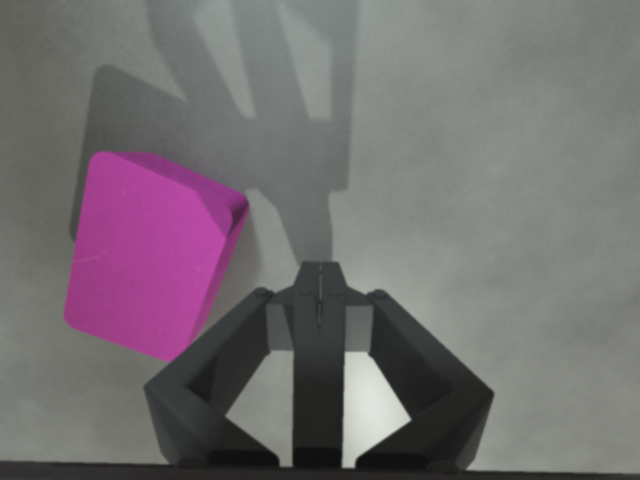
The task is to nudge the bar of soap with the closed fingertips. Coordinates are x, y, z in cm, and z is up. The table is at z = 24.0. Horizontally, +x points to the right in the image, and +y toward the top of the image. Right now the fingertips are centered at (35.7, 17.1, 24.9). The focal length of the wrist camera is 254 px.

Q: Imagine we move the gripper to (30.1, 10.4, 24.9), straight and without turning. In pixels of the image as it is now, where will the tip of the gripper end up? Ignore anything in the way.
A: (220, 386)

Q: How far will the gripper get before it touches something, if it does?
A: All the way

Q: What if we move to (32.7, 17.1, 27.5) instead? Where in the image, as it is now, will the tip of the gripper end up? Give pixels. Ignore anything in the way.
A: (241, 310)

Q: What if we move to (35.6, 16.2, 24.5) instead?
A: (317, 293)
